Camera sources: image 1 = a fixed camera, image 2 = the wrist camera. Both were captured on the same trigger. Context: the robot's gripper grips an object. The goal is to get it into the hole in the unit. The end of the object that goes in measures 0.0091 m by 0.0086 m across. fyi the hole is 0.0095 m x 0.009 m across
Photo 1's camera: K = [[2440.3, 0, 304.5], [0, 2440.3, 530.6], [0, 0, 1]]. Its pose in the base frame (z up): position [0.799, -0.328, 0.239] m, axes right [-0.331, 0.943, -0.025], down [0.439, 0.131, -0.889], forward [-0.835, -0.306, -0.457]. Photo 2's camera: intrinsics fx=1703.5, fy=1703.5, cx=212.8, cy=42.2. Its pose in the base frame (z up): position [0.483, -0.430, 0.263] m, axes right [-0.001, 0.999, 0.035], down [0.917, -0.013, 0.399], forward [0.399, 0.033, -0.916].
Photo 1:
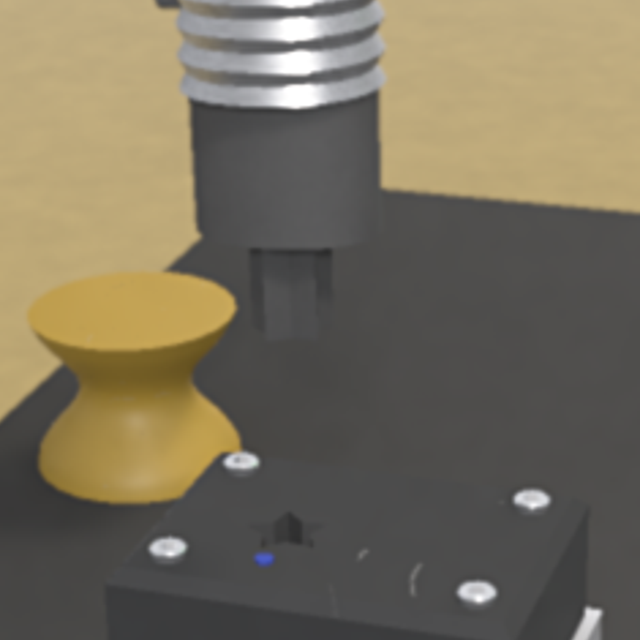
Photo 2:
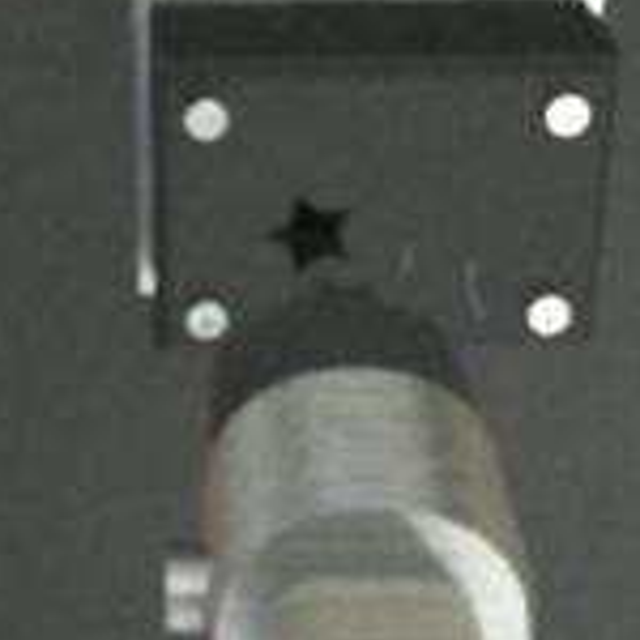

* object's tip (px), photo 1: (292, 331)
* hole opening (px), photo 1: (287, 530)
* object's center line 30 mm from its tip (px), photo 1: (281, 61)
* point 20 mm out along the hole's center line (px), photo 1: (282, 367)
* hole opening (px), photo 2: (311, 235)
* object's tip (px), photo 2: (328, 309)
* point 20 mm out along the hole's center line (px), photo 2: (330, 346)
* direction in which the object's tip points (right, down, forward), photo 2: [0.00, -0.34, 0.94]
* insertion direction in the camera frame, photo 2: [-0.04, -0.40, 0.92]
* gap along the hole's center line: 22.1 mm
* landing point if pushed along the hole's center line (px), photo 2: (307, 189)
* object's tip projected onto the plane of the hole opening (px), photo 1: (298, 510)
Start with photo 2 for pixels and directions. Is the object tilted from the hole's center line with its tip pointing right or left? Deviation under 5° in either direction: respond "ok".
ok
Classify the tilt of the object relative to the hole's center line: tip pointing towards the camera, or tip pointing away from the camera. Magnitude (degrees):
away, 4°
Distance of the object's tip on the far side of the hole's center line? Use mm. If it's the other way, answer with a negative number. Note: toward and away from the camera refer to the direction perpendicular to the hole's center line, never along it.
-5.3
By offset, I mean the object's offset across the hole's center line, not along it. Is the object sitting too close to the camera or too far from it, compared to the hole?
Too close
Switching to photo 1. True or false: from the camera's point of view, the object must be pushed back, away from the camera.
False
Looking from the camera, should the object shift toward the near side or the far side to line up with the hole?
Near side
